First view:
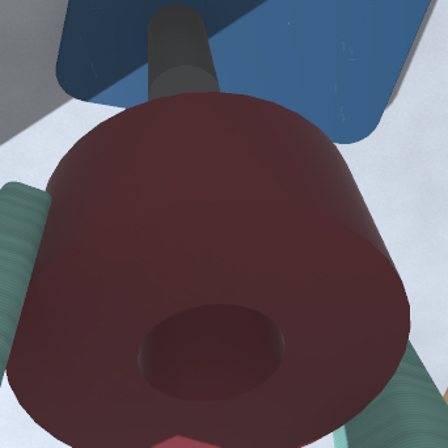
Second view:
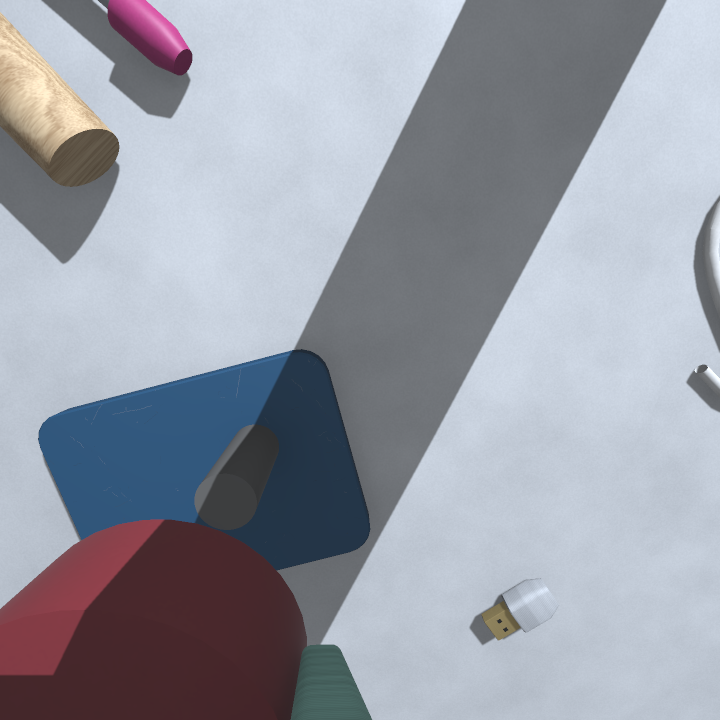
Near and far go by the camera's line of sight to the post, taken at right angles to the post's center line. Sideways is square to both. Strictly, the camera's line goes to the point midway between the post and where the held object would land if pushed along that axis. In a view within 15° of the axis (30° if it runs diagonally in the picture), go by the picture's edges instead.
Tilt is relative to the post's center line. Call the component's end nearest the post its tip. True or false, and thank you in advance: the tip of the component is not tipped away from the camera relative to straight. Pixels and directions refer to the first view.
True
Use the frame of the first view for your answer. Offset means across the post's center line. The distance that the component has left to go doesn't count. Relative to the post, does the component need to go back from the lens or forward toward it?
Back from the lens, 3.8 mm.
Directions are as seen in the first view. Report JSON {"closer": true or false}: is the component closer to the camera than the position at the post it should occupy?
{"closer": true}
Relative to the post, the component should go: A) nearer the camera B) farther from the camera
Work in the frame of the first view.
B
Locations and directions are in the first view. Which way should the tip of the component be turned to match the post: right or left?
Left
